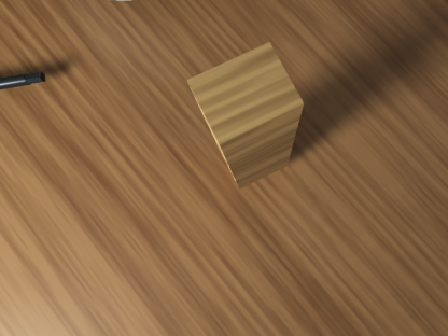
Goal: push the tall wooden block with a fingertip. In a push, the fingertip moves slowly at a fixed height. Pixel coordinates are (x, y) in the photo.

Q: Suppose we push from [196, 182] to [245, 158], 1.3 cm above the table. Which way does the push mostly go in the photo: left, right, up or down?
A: right

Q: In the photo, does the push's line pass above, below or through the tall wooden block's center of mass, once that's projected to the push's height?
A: Through it

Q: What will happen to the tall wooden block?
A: It slides along with almost no turn.
